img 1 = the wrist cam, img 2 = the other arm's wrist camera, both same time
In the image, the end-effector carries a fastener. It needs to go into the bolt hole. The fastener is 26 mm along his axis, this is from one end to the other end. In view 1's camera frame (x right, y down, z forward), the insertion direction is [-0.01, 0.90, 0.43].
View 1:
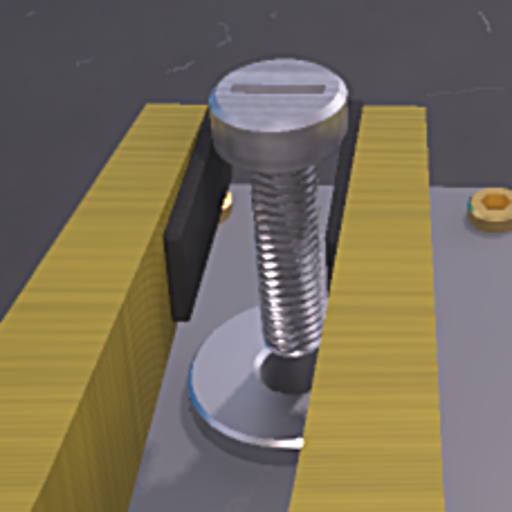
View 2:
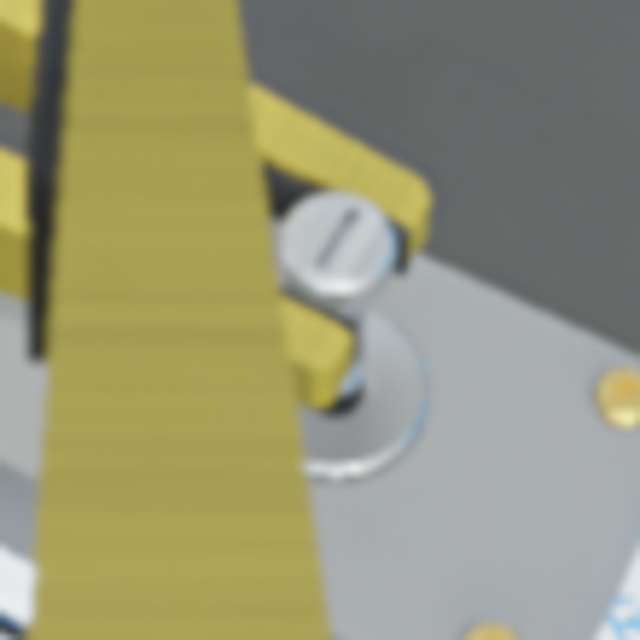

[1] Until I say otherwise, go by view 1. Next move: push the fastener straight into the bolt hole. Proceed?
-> Yes. It's lined up and straight, so push it straight in.
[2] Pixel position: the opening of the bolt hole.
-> (297, 364)
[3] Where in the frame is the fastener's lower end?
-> (295, 336)
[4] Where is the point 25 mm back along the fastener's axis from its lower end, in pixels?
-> (278, 102)
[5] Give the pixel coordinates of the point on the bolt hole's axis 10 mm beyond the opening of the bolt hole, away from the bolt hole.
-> (292, 276)
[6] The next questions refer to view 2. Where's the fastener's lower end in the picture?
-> (337, 370)
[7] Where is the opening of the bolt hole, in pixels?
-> (334, 384)
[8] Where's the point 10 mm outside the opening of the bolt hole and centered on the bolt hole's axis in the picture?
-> (334, 337)
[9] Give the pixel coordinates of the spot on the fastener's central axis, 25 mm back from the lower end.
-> (337, 245)
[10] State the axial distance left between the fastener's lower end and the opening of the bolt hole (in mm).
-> 2.9 mm
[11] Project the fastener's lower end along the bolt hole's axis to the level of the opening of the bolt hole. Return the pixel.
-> (337, 384)
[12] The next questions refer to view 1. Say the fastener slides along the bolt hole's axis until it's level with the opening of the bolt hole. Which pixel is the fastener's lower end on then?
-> (296, 361)
